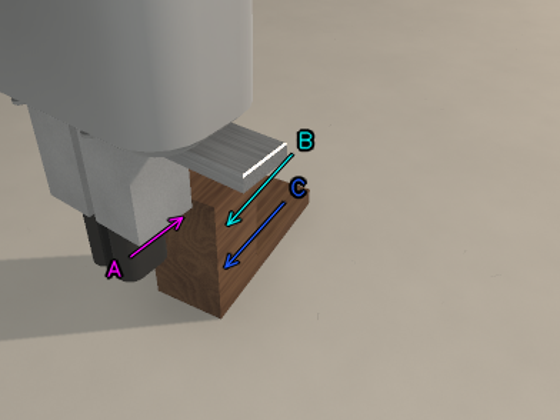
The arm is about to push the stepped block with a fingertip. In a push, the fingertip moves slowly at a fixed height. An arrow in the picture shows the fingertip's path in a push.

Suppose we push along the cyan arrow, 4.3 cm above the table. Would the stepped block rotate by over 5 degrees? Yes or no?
Yes
